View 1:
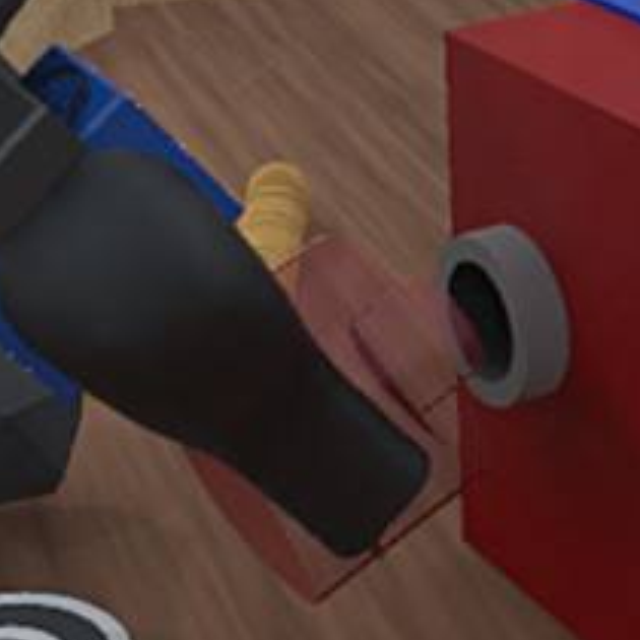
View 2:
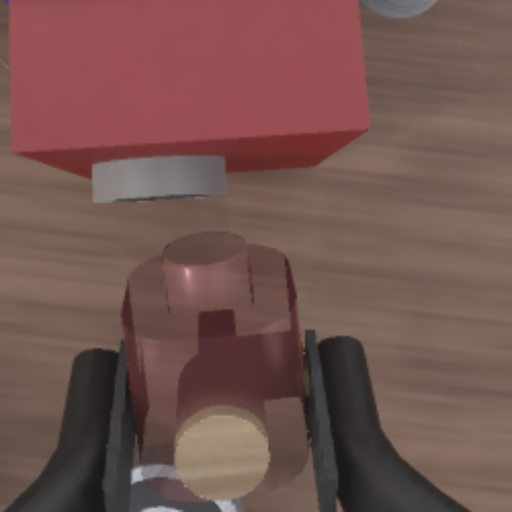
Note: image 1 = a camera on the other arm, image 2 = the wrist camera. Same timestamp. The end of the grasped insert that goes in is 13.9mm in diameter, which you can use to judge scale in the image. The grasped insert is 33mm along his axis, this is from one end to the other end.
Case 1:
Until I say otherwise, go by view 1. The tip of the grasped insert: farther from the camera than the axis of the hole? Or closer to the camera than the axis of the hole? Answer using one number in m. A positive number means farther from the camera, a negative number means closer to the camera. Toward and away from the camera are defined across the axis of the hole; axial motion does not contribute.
-0.0086

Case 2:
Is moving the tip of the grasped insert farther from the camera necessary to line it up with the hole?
yes

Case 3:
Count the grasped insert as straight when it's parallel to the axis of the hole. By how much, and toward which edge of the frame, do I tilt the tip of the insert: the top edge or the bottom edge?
20° toward the bottom edge

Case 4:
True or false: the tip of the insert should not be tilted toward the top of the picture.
True

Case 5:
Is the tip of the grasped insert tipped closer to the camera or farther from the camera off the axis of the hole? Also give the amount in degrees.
9 degrees closer
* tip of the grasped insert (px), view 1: (448, 320)
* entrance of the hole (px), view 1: (479, 321)
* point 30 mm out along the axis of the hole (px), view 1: (261, 384)
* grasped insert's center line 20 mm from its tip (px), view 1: (316, 420)
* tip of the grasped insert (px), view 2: (204, 247)
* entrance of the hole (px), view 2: (160, 198)
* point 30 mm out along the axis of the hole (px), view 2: (169, 388)
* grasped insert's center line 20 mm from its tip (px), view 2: (217, 362)
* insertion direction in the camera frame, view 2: [-0.07, -0.98, 0.19]
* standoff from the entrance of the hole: 0.0083 m
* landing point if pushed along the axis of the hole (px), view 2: (201, 194)
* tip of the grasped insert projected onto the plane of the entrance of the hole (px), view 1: (508, 303)

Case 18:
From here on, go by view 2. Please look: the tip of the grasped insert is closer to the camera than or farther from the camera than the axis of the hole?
closer

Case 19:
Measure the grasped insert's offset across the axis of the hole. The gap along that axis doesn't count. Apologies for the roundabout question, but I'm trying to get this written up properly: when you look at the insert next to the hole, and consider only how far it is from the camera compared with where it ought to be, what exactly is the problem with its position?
It's too close to the camera
